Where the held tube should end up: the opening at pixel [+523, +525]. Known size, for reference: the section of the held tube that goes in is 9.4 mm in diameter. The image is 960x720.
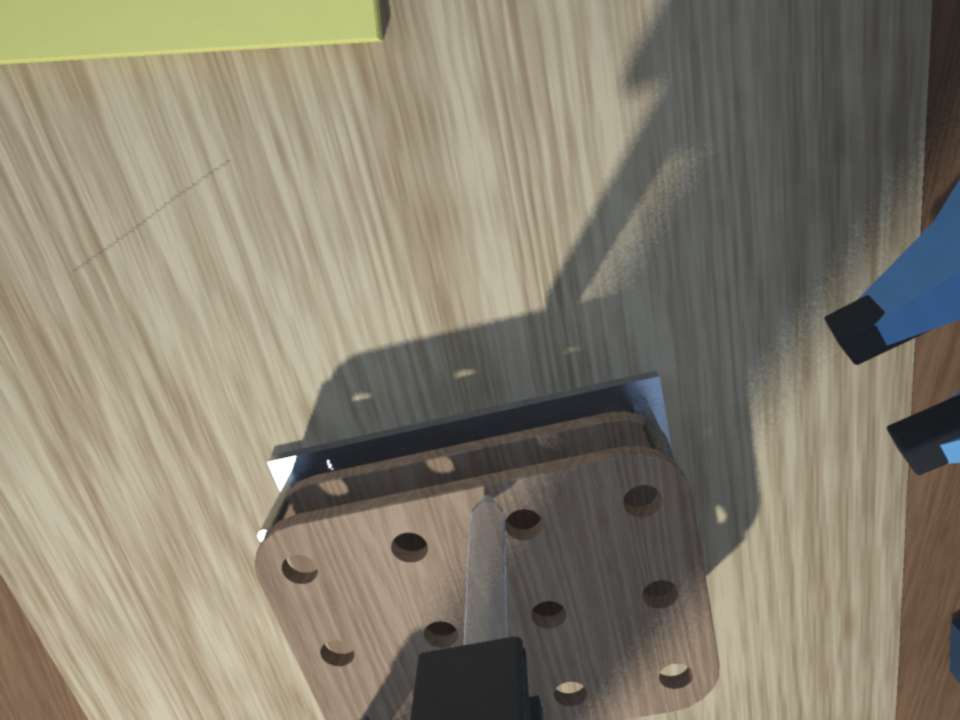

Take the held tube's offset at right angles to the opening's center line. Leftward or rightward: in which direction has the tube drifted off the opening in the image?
Leftward

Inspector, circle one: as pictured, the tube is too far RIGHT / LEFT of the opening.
Left

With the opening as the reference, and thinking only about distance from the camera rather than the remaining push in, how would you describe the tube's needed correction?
Further from the camera

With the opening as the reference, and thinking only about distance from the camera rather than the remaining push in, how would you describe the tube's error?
Closer to the camera than the target

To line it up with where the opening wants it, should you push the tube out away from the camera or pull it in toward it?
Push out
